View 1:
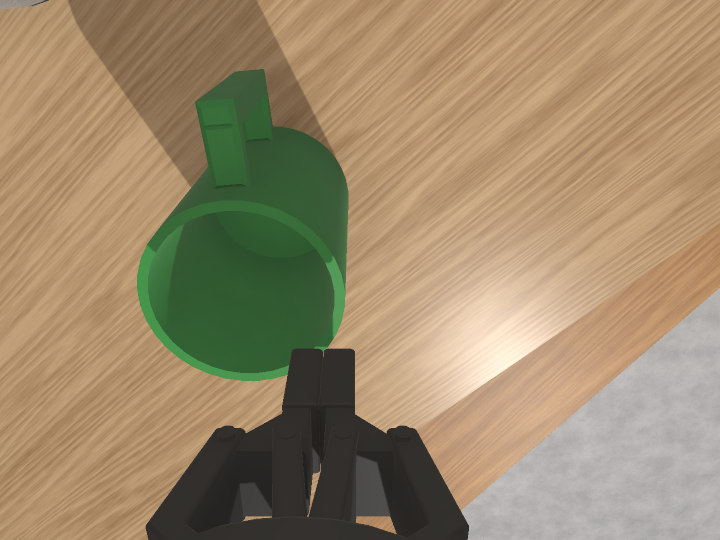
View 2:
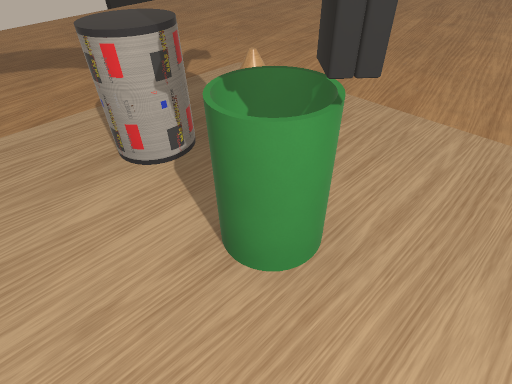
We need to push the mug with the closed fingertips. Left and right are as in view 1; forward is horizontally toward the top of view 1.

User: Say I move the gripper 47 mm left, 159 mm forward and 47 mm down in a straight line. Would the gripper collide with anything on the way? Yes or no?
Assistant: Yes
